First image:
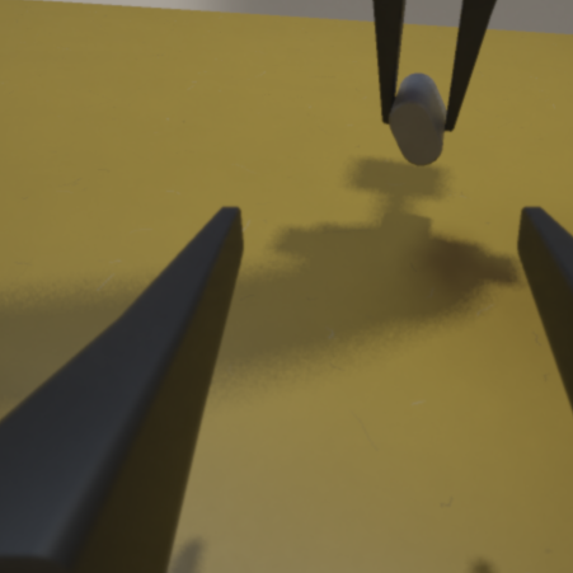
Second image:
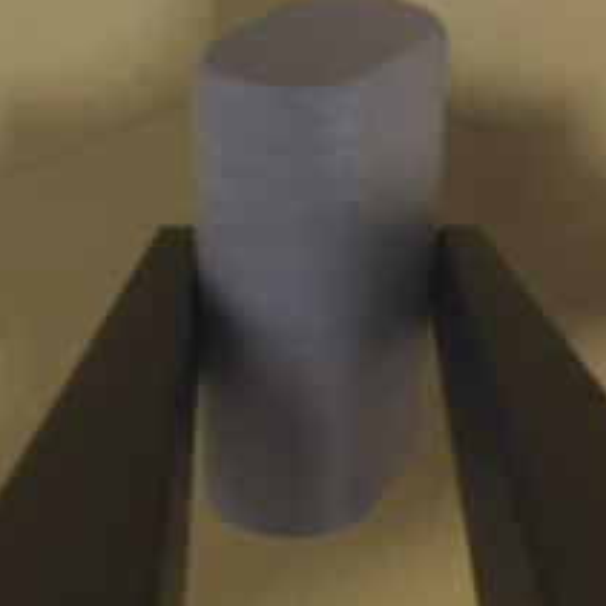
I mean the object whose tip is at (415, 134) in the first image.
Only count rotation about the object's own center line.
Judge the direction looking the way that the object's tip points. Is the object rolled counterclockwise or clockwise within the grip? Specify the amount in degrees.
31° clockwise
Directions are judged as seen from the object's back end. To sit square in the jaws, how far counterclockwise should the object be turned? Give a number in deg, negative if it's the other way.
31
